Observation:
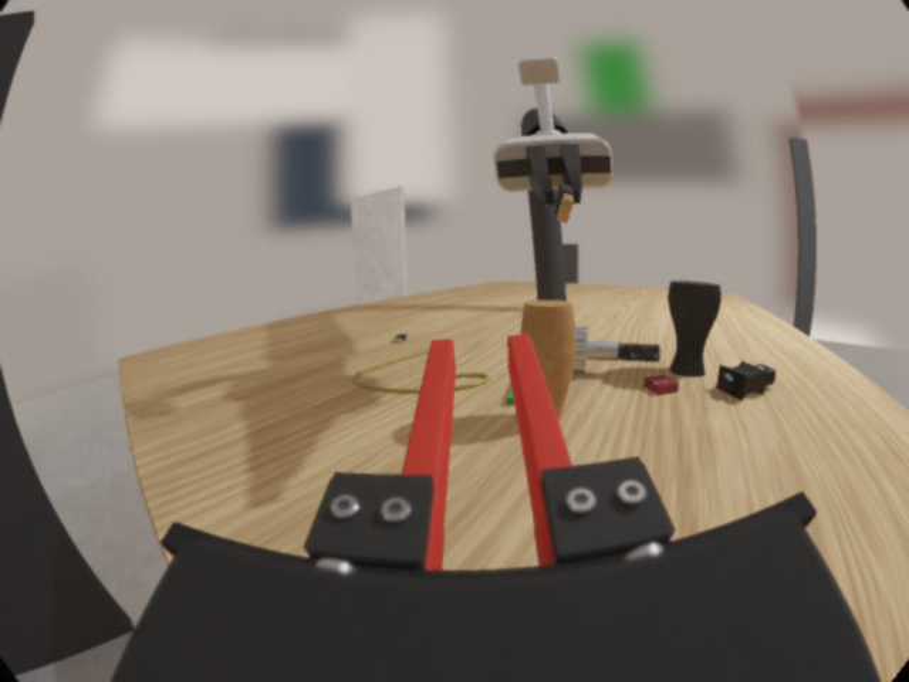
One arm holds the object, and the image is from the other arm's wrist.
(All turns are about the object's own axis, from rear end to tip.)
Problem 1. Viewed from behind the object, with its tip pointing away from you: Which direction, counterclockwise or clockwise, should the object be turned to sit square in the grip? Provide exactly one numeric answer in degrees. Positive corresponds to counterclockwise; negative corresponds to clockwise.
-18.9
